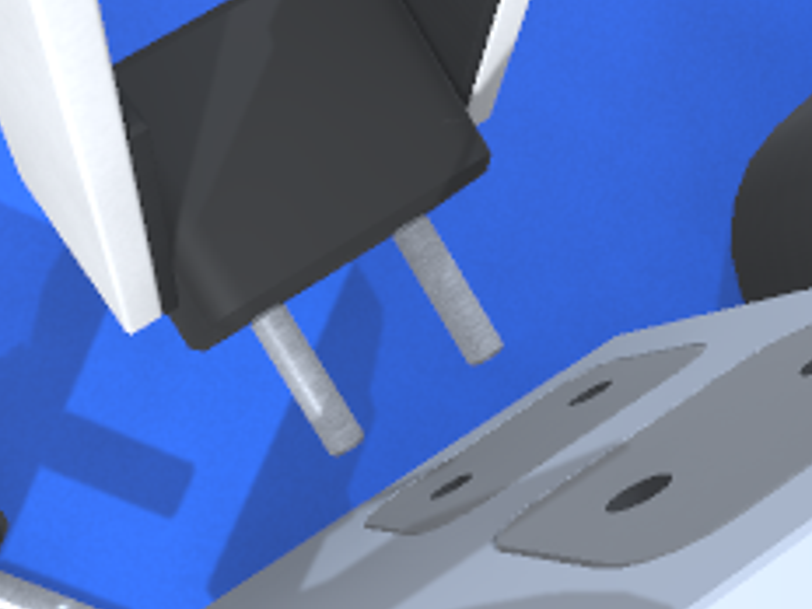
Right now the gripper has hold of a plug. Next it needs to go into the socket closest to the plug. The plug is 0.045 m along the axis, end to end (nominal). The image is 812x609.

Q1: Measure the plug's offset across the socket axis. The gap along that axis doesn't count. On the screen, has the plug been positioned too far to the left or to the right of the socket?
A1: It has been positioned too far to the left.
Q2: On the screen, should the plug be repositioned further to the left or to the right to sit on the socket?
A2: It should be repositioned further to the right.
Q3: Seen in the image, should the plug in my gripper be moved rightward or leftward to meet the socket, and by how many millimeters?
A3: Rightward, 7.4 mm
